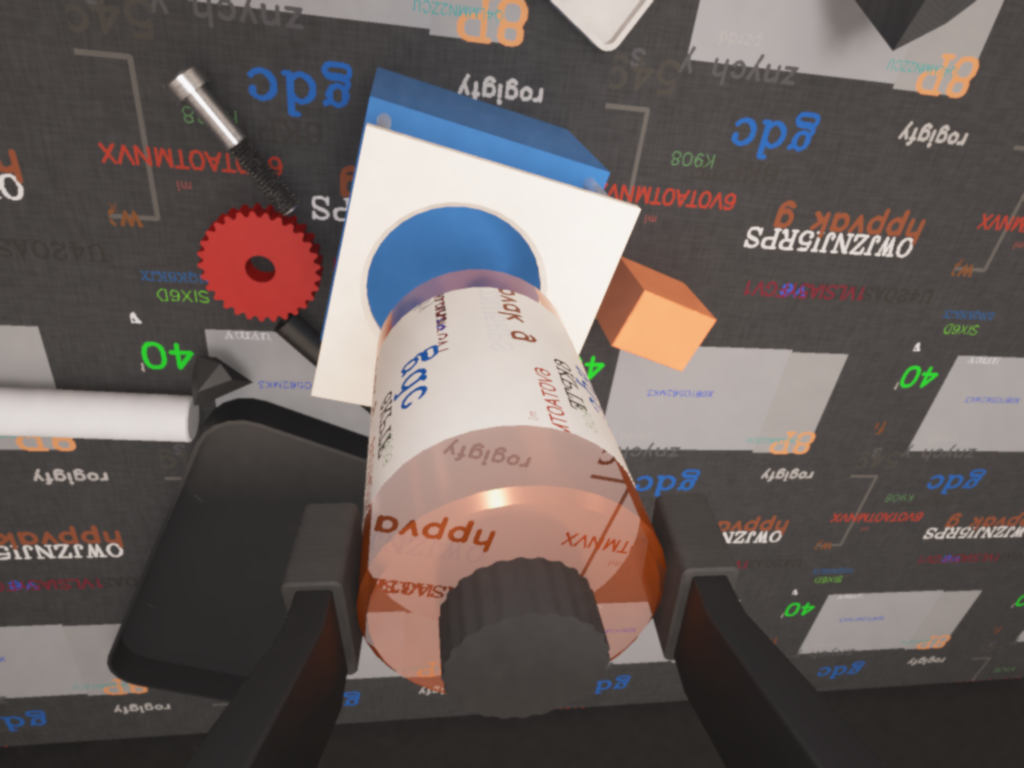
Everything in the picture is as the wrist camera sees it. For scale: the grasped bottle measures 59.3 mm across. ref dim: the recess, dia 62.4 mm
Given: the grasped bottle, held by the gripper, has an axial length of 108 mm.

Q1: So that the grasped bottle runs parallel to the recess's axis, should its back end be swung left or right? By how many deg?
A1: 0.2° right

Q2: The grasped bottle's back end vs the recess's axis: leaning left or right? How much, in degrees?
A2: 0.2° left

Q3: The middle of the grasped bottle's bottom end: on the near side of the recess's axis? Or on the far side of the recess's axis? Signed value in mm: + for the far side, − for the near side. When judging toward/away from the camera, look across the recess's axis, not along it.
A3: 4

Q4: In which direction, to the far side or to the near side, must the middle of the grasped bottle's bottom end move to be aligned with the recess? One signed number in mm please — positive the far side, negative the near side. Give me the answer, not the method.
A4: -4
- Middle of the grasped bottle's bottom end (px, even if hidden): [473, 356]
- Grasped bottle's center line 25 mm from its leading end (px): [481, 401]
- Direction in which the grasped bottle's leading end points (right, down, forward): [-0.13, -0.54, 0.83]
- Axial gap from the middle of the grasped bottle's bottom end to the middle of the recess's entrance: 38 mm
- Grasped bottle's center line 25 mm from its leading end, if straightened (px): [481, 400]
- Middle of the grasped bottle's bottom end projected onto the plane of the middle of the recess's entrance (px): [464, 303]
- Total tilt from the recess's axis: 0.4°
